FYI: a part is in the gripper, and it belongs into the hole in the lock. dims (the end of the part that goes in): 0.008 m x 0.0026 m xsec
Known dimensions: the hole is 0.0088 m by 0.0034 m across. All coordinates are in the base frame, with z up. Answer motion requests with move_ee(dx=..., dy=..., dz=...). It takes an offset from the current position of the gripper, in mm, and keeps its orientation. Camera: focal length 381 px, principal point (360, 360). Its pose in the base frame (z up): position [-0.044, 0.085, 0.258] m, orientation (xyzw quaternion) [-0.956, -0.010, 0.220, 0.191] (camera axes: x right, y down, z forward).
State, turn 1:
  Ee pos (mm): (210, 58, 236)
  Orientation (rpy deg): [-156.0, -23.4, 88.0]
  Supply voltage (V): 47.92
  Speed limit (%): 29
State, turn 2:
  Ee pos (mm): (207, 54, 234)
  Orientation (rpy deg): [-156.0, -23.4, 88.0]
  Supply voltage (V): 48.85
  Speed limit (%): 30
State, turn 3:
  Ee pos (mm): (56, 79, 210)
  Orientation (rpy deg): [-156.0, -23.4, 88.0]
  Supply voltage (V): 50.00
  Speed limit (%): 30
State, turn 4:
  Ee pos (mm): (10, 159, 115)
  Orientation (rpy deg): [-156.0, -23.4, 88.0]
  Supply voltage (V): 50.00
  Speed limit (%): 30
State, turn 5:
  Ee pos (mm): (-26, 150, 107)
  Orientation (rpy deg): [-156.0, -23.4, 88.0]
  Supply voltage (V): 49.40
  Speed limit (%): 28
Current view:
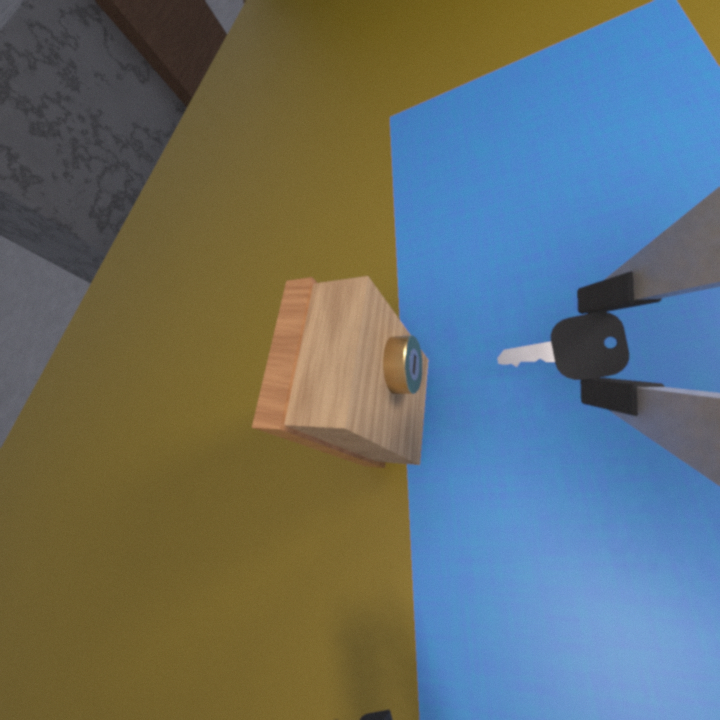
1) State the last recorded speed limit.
28%
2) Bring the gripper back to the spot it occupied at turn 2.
move_ee(dx=233, dy=-96, dz=127)
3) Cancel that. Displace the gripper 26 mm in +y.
move_ee(dx=0, dy=26, dz=0)
